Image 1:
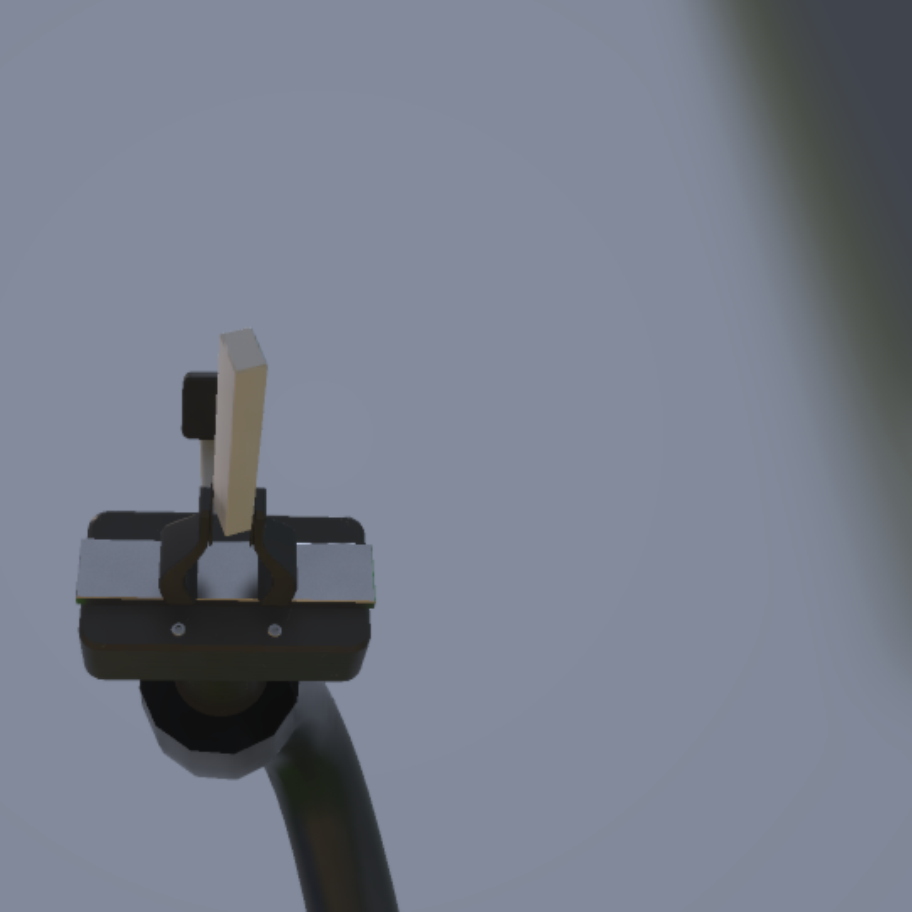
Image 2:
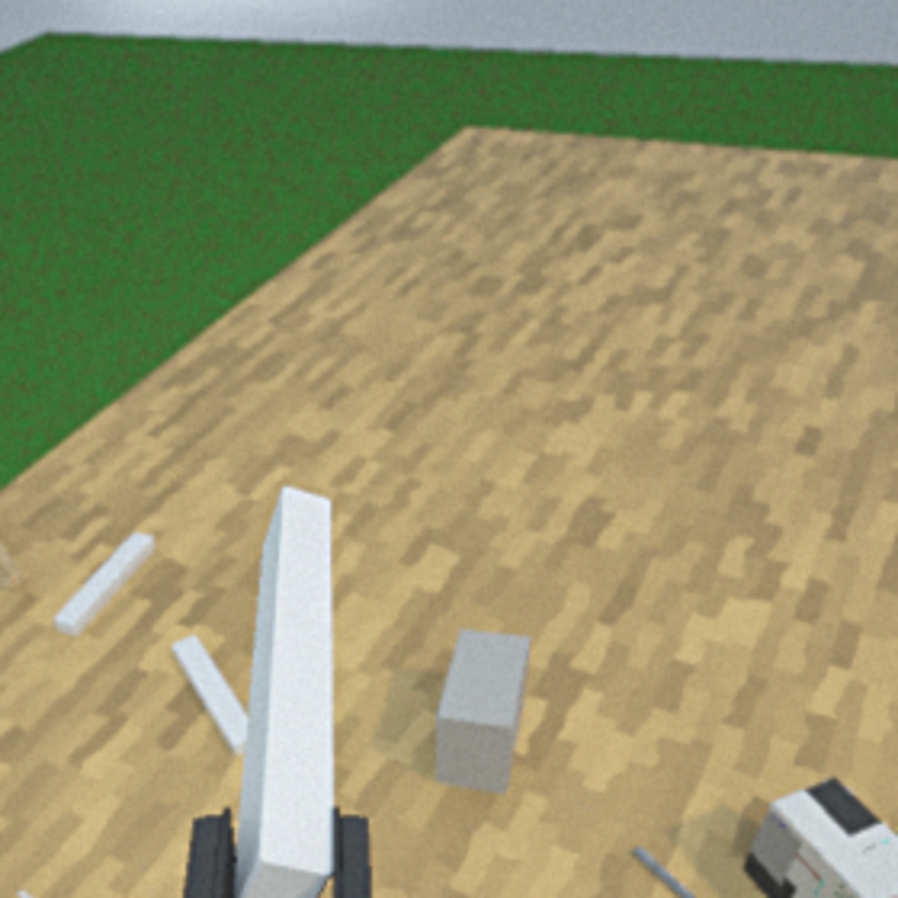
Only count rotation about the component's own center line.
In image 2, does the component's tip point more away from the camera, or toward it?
Away

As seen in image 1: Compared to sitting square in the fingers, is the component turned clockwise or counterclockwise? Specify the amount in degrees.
19 degrees counterclockwise

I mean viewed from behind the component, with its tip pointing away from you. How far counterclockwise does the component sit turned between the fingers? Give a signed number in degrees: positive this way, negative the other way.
-19

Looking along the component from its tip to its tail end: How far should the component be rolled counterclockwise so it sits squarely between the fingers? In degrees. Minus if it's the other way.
-19
